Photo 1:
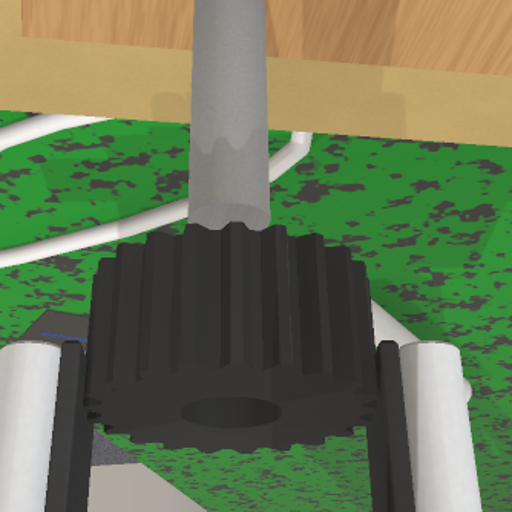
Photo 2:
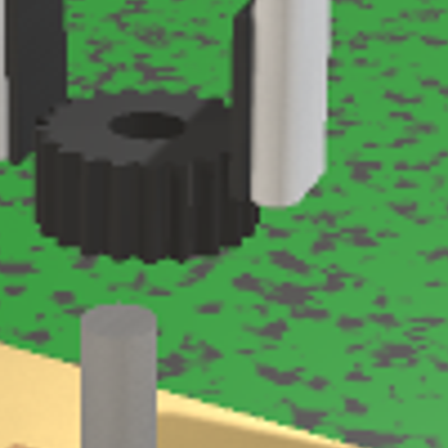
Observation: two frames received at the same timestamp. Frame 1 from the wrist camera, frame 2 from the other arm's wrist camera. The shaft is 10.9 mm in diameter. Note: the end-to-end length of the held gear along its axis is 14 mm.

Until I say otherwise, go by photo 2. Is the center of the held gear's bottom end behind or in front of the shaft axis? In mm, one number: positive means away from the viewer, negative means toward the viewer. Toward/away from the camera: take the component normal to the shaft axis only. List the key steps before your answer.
Photo 2: leading end at (146, 219), shaft at (119, 320)
Photo 1: leading end at (231, 282), shaft at (229, 220)
Let g be the gap along the axis, d the offset away from photo 2's camera, and s the offset to the right in photo 2
s ≈ 3.9 mm
In photo 2 it looks 14.5 mm out along the axis: 0.89 g + 0.45 d = 14.5
In photo 1 it looks 6.9 mm out along the axis: 0.92 g - 0.37 d - 0.15 s = 6.9
Solving: g = 11.7 mm, d = 9.0 mm
Answer: 9.0
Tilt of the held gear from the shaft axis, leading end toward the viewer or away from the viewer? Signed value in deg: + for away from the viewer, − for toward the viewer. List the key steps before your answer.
Leading end at (146, 219)
10 mm back along its center line: (147, 154)
If it were straight, that would be at (146, 154)
The difference has a component of 0.7 px away from the viewer
At about 2.78 px/mm, that's 0.7 / 2.78 = 0.3 mm
Its rear end leans asin(0.3 / 10) = 2° that way, so its leading end points toward the viewer
Answer: -2
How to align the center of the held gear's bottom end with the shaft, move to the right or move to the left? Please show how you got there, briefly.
Leading end at (146, 219), shaft at (119, 320)
Gap along the axis ≈ 11.8 mm
Pushed straight on, it lands at (146, 292)
Its miss has a component of 27.0 px to the right
Scale that way ≈ 7.01 px/mm
Offset = 27.0 / 7.01 = 3.9 mm
Answer: Left
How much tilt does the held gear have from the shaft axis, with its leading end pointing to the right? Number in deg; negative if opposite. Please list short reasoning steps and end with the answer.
Leading end at (146, 219)
10 mm back along its center line: (147, 154)
If it were straight, that would be at (146, 154)
The difference has a component of 0.9 px to the right
At about 7.09 px/mm, that's 0.9 / 7.09 = 0.1 mm
Its rear end leans asin(0.1 / 10) = 1° that way, so its leading end points to the left
Answer: -1
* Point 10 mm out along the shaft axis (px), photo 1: (229, 297)
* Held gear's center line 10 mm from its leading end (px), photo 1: (231, 371)
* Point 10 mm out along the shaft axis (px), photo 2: (119, 256)
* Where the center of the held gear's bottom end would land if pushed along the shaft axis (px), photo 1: (230, 188)
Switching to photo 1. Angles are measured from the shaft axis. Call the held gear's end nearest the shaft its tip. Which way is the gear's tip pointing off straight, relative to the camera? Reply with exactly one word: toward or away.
away
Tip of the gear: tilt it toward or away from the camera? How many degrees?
Toward, 2°
